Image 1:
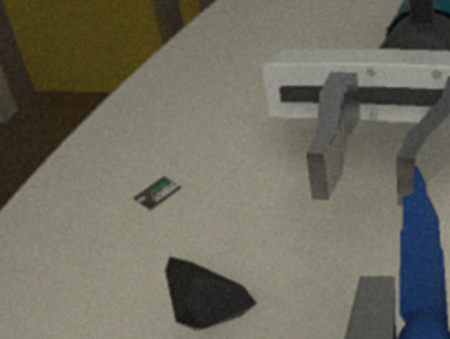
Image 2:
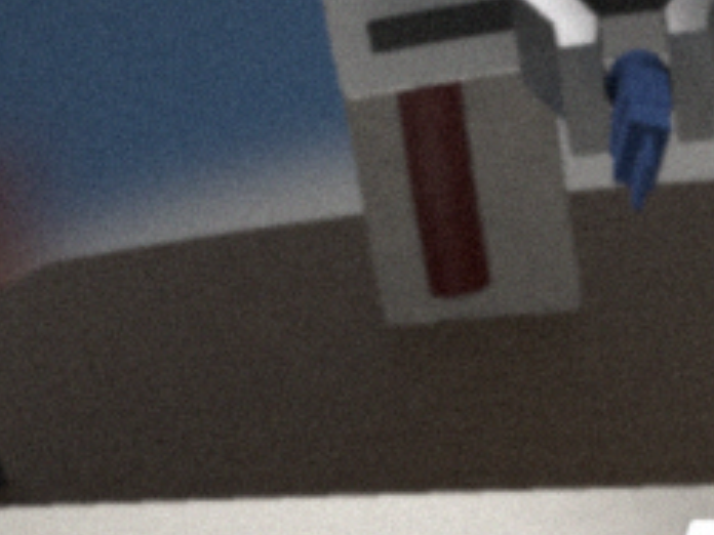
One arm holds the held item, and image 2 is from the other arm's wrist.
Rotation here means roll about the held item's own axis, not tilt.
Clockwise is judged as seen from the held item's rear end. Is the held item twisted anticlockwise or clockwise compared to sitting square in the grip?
anticlockwise
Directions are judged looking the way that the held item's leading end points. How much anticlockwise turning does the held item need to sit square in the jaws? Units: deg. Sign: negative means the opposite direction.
-22
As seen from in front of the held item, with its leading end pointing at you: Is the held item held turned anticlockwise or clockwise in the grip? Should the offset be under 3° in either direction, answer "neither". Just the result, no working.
clockwise
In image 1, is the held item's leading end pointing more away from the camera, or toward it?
away
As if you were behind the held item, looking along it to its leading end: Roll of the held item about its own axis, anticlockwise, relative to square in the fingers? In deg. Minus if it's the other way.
22
